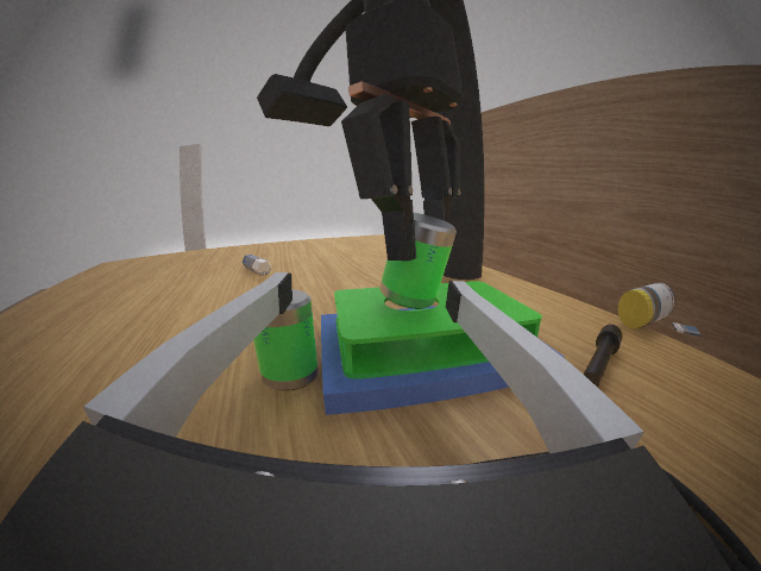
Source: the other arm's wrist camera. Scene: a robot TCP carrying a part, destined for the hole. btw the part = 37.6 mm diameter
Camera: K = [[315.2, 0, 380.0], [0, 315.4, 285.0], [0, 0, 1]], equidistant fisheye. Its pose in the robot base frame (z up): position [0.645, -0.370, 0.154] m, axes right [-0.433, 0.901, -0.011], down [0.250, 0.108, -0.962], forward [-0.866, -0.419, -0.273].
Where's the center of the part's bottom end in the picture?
(406, 296)

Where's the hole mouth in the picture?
(411, 301)

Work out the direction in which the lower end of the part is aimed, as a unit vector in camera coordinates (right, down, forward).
[-0.22, 0.89, 0.39]

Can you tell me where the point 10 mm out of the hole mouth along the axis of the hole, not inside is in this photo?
(411, 287)

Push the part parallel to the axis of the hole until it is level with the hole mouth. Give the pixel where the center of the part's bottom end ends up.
(406, 304)

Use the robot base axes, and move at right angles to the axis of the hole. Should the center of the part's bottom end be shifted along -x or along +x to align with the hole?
-x

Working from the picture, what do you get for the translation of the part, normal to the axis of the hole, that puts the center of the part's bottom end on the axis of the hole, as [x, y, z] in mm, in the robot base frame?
[-7.2, 1.1, 0.0]

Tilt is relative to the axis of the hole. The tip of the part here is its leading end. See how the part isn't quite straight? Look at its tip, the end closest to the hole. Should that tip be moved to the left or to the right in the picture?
Right

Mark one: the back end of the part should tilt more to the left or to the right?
left

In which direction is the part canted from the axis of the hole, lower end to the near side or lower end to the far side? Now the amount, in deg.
6° to the far side

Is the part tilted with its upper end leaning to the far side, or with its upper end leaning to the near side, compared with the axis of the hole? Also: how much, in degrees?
6° to the near side

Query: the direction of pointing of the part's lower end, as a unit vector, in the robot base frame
[-0.02, -0.27, -0.96]

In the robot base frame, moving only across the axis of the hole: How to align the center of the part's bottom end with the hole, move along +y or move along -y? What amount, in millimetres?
1 mm +y

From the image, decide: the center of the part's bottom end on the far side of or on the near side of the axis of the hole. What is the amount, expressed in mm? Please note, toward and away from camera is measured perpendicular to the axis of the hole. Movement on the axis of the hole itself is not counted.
Hard to tell from this view: somewhere between 16 mm to the near side and 5 mm to the near side. A closer look or another angle would help.
